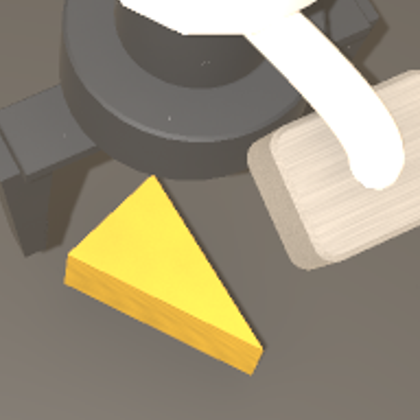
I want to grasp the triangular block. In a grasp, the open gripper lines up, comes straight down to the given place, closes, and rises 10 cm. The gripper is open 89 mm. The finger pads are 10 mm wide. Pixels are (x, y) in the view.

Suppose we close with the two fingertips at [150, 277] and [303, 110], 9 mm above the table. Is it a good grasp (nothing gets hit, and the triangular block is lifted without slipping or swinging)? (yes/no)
no
